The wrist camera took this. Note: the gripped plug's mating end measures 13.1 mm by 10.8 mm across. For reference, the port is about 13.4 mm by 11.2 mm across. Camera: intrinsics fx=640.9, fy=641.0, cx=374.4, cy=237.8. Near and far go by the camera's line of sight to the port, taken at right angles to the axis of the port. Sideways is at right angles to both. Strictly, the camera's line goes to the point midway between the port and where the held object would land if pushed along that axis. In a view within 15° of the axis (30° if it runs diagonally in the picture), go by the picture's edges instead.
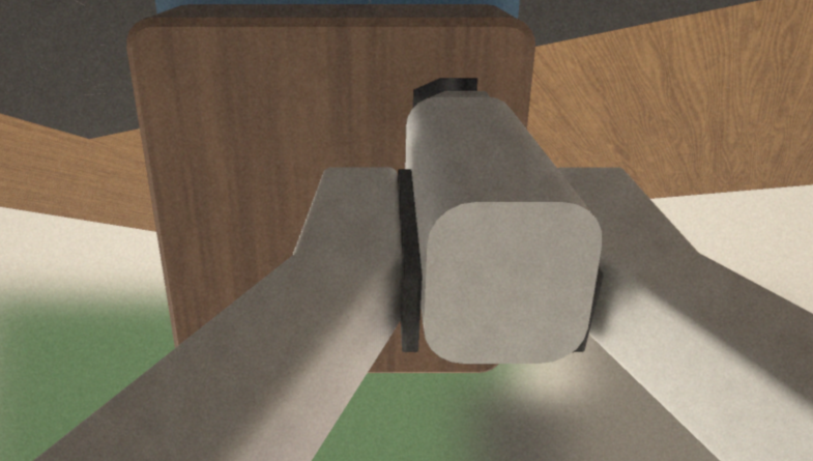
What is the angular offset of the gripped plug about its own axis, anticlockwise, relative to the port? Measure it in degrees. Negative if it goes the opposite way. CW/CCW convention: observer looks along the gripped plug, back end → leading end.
0
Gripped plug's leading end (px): (449, 130)
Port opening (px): (444, 116)
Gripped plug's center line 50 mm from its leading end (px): (506, 277)
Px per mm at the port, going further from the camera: 5.5
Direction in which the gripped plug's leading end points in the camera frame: [0.00, -0.43, 0.90]
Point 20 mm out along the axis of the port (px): (457, 150)
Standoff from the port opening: 9.3 mm
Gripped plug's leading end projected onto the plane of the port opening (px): (444, 116)
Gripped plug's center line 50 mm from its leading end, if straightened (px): (505, 277)
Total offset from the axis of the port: 0.0 mm
